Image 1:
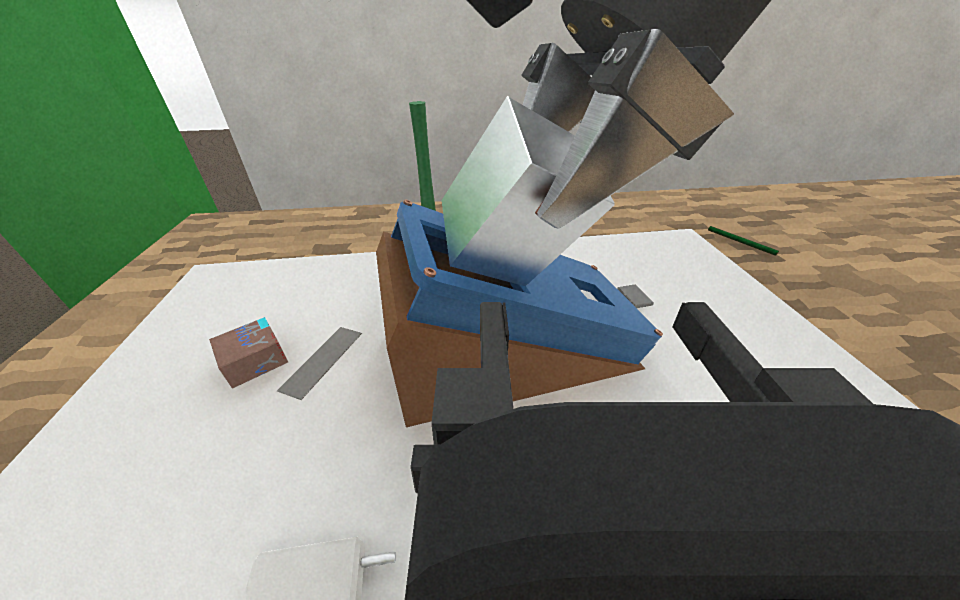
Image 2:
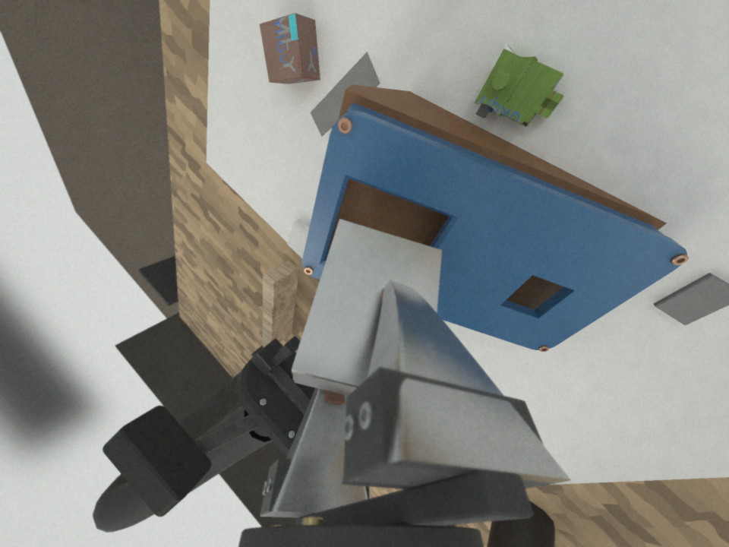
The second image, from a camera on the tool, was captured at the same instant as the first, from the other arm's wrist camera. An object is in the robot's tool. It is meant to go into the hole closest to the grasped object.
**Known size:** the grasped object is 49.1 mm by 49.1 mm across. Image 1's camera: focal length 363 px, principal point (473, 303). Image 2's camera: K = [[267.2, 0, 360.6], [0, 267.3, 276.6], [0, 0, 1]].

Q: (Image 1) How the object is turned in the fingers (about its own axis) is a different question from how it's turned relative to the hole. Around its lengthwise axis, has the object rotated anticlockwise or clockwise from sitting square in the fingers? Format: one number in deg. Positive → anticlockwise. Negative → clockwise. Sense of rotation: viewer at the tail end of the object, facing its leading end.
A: 11

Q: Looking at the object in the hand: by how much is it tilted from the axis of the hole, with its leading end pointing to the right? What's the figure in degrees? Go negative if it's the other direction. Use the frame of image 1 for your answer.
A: -10

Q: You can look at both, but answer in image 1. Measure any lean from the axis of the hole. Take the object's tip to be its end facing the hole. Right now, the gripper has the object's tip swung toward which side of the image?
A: Left

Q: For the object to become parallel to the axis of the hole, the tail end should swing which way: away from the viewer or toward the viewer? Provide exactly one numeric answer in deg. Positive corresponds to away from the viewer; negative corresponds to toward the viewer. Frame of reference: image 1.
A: 17

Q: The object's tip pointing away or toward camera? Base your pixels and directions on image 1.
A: away

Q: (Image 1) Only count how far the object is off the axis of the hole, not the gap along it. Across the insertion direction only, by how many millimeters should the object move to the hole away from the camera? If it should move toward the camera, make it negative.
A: +3 mm

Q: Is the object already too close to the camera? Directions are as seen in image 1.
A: Yes

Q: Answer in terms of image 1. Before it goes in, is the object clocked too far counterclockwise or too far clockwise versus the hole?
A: counterclockwise

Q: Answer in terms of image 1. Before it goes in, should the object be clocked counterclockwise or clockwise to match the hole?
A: clockwise

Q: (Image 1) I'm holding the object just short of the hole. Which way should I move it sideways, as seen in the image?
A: Left.

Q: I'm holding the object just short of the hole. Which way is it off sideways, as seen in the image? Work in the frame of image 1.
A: Right.

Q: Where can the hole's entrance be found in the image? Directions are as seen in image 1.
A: (473, 255)

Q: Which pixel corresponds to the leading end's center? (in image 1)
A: (482, 243)

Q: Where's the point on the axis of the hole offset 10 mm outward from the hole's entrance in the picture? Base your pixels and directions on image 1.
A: (480, 240)

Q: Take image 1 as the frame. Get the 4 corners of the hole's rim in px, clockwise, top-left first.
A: (423, 221), (497, 245), (527, 291), (439, 267)

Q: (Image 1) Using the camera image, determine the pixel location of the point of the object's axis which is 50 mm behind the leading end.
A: (537, 177)

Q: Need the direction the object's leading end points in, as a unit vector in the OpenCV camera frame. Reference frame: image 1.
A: [-0.51, 0.52, 0.68]

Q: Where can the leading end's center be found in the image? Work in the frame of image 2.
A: (377, 260)

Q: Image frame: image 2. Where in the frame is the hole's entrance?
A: (381, 243)

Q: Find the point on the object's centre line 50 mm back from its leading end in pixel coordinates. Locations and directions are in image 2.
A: (358, 352)

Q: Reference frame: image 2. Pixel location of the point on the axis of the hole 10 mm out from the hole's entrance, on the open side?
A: (379, 254)

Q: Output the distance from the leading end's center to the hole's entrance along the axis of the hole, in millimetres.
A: 10 mm

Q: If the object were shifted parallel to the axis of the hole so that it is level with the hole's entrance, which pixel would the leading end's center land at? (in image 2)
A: (379, 248)

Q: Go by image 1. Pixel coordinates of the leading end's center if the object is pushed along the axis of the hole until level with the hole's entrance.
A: (475, 258)
